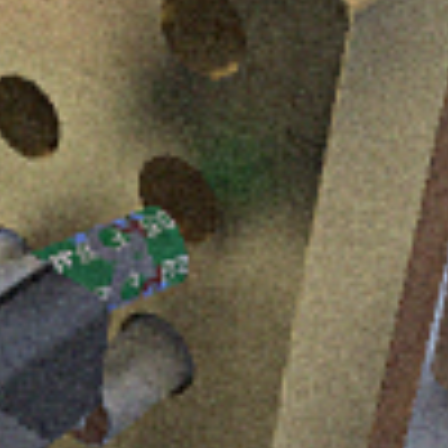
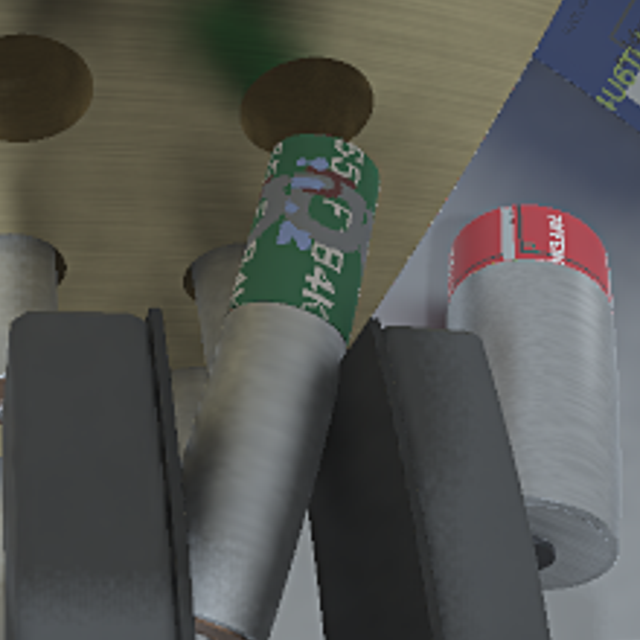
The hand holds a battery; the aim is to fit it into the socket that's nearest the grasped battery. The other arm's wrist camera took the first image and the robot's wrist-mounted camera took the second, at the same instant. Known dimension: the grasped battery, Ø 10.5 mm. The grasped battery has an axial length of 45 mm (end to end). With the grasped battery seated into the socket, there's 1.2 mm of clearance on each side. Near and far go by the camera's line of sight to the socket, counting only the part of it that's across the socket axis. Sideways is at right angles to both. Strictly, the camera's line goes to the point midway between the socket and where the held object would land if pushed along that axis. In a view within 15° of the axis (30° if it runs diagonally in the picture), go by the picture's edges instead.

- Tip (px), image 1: (169, 242)
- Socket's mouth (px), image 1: (177, 200)
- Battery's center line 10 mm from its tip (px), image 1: (102, 269)
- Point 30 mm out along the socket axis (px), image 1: (29, 302)
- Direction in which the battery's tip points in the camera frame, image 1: [0.91, -0.31, 0.29]
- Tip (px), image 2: (325, 169)
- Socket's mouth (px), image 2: (307, 109)
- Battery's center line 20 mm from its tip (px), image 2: (281, 352)
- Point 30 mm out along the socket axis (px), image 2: (390, 398)
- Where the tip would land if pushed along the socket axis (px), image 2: (315, 140)
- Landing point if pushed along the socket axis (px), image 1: (187, 229)
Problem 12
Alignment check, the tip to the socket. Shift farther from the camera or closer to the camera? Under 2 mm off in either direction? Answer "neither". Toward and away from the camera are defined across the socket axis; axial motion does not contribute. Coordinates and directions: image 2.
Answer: Closer
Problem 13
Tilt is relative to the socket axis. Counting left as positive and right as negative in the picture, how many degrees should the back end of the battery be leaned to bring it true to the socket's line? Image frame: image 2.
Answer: -23°
